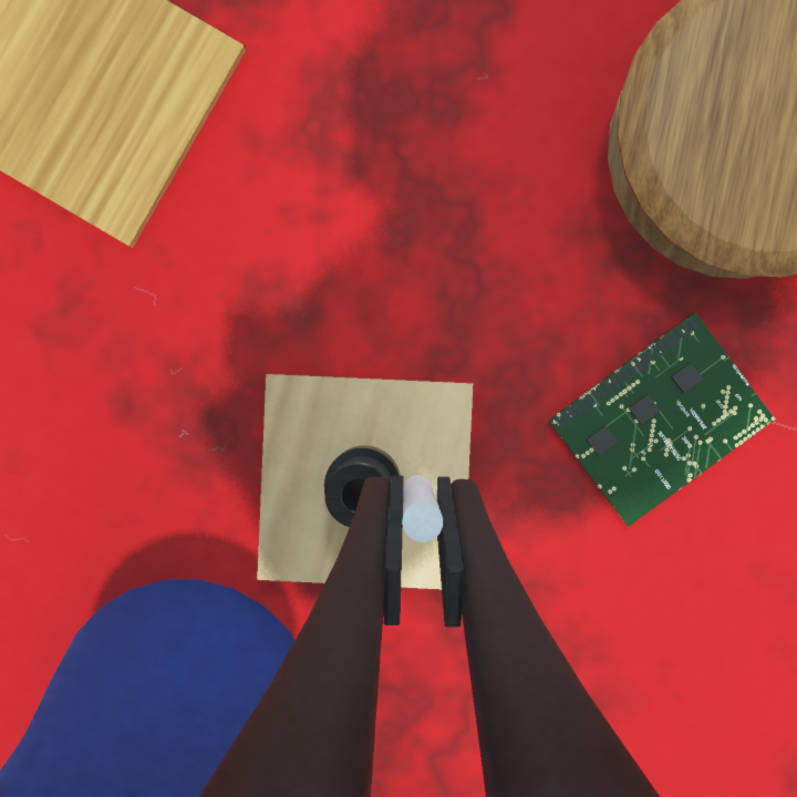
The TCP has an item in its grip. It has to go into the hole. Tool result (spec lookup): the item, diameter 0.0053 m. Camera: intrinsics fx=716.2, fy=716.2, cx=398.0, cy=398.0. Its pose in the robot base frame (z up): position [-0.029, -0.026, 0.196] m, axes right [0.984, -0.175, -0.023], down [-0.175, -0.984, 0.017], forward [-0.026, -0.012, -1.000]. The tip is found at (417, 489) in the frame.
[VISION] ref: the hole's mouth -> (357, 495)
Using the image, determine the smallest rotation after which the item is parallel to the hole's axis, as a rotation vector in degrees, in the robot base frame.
[2, -1, 0]

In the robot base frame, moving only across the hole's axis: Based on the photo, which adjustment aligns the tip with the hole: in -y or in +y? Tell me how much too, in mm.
3.0 mm -y

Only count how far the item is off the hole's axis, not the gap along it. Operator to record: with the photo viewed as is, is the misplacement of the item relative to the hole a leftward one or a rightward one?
Rightward

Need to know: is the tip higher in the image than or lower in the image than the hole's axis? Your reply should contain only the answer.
Higher

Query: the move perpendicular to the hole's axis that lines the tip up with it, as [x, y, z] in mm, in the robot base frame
[-14.3, -3.0, 0.0]

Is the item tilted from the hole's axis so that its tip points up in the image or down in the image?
Down

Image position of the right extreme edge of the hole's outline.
(373, 495)

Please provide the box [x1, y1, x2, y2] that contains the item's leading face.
[403, 475, 431, 503]

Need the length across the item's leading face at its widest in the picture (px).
28

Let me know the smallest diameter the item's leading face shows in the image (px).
28

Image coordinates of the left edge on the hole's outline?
(341, 495)

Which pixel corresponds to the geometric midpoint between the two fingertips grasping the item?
(419, 498)

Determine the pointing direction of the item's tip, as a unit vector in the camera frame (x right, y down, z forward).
[0.01, 0.02, 1.00]

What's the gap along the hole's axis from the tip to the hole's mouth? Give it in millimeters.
Can't tell exactly when looking along the axis: probably 25 to 43 mm. A look from the side would settle it.

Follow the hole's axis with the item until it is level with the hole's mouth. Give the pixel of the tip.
(417, 471)

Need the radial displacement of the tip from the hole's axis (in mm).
14.6
